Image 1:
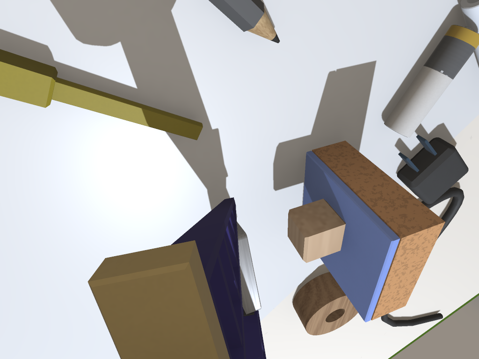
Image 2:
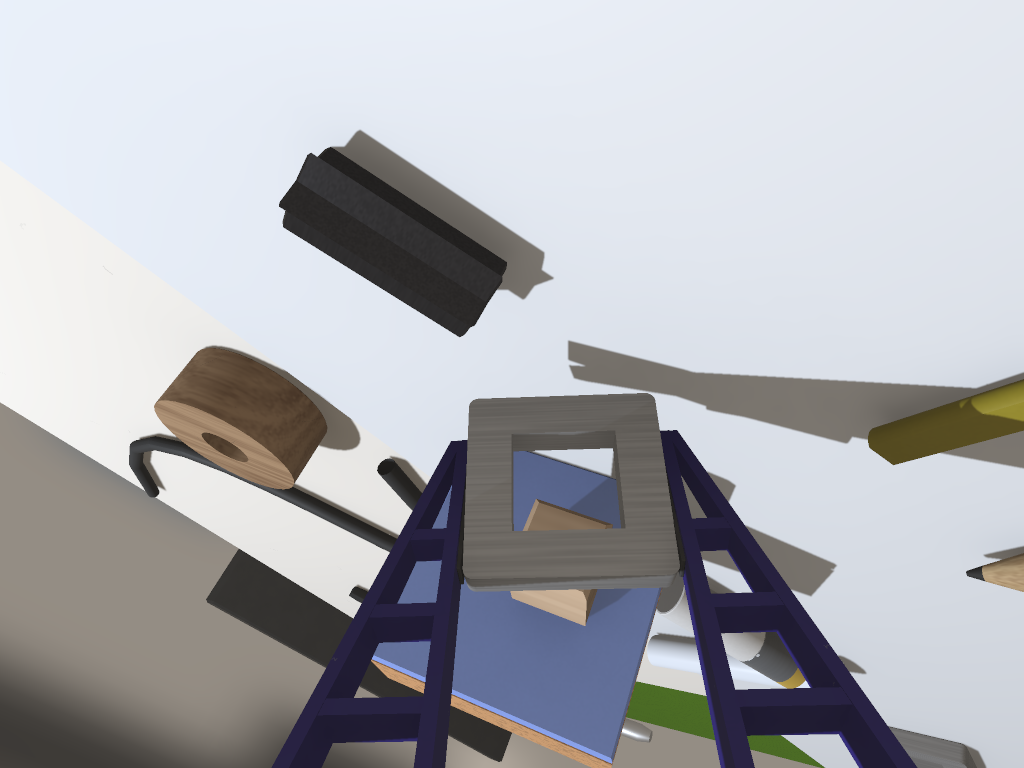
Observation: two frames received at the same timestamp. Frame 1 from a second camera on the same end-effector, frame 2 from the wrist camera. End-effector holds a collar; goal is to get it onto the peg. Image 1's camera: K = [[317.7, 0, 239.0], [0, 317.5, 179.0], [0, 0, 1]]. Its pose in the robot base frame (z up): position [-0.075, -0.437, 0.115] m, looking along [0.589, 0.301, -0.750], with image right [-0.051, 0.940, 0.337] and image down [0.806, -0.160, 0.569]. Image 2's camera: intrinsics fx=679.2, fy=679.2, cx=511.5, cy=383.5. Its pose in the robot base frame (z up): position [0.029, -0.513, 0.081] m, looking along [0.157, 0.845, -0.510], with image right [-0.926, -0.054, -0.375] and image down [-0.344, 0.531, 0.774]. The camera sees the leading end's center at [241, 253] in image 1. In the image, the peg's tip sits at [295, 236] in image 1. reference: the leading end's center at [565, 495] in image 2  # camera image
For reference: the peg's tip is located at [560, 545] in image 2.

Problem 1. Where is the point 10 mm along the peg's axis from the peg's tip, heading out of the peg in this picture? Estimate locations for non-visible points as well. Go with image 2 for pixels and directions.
[559, 526]
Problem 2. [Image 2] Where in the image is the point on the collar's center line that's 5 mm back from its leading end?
[565, 482]
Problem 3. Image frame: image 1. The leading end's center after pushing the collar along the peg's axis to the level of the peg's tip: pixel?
[296, 235]
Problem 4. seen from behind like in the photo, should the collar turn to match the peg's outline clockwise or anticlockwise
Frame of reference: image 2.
clockwise
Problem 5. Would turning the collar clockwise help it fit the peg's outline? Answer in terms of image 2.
Yes.
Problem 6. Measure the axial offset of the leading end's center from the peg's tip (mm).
26.1 mm
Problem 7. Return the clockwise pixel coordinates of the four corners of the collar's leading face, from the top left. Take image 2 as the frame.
[472, 417], [650, 411], [675, 587], [466, 592]
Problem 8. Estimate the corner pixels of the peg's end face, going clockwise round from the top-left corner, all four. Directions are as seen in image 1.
[288, 213], [304, 237], [302, 260], [287, 236]
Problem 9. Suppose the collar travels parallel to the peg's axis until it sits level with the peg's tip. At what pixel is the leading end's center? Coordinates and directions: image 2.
[566, 549]
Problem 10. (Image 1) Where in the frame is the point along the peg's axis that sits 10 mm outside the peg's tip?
[275, 243]
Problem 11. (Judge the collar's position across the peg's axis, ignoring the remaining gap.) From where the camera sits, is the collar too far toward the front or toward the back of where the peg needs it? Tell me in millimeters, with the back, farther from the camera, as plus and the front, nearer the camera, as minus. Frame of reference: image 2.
-0.9 mm
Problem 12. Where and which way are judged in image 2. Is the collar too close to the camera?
Yes.
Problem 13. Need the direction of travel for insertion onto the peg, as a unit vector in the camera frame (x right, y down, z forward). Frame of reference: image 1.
[0.94, -0.27, 0.22]
